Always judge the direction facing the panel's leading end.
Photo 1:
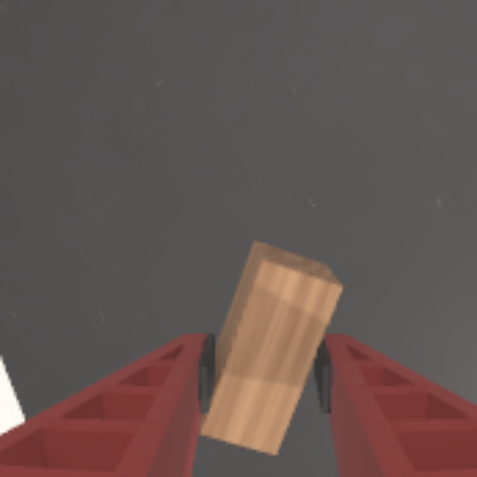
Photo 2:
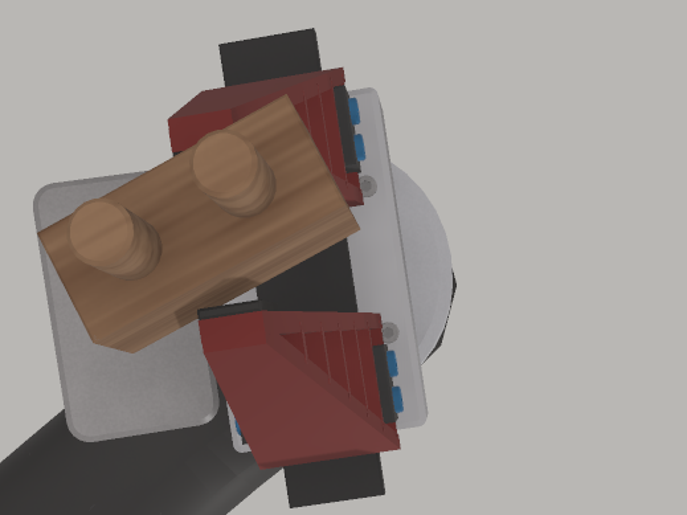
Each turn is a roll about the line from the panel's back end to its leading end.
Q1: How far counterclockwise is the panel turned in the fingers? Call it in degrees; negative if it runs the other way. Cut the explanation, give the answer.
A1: 20

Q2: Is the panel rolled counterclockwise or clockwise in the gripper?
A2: counterclockwise
